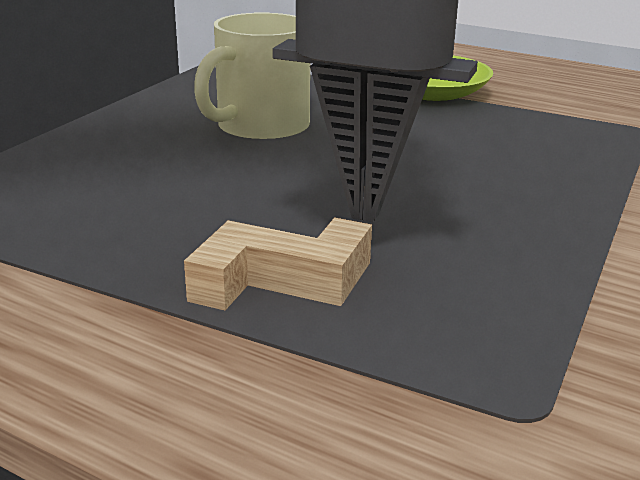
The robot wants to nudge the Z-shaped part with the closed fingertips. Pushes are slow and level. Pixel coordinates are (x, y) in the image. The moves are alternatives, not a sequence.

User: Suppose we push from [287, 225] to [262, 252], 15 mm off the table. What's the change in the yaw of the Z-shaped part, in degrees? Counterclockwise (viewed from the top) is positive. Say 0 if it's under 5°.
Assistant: 11

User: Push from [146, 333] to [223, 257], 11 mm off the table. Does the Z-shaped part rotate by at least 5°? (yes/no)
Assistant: yes

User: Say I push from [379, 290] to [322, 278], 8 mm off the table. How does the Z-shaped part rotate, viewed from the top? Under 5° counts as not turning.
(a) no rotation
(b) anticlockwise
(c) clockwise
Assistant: a
